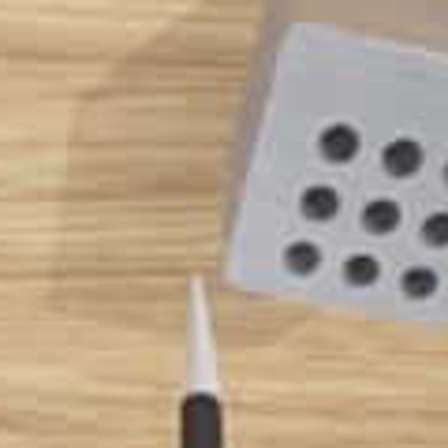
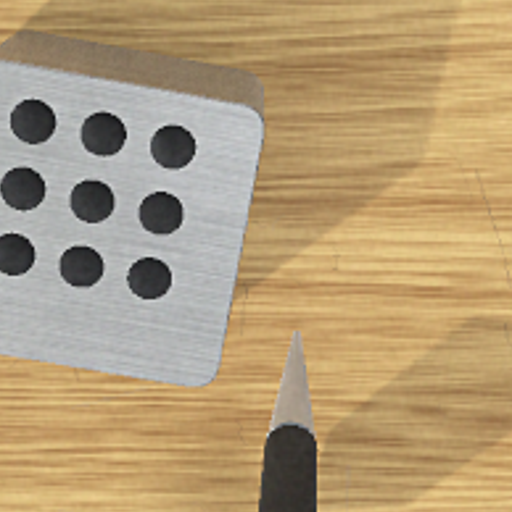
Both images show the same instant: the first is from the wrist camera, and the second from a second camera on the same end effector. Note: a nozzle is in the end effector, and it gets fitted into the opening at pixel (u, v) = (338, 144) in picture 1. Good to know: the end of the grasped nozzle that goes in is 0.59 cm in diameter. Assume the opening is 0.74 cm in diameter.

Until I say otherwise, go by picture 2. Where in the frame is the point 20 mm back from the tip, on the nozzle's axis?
(293, 398)
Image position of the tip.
(297, 334)
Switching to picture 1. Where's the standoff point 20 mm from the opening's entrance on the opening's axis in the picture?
(342, 211)
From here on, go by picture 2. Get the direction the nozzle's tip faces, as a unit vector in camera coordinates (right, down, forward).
[0.04, -0.29, 0.96]
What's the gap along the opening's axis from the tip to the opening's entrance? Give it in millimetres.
34.7 mm
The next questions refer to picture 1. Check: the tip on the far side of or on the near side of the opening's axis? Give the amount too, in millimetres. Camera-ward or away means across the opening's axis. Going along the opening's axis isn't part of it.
1.5 mm to the far side
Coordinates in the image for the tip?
(195, 277)
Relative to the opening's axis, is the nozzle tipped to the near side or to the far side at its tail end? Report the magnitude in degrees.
3° to the near side
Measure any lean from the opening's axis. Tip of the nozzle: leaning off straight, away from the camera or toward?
Away
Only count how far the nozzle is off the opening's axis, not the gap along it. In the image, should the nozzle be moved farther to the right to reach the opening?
Yes
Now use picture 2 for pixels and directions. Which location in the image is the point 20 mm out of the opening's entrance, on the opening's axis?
(139, 320)
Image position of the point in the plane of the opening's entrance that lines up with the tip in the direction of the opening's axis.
(290, 260)
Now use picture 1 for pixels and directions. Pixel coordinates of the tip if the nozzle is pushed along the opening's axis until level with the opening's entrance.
(202, 156)
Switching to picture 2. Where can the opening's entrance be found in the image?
(149, 278)
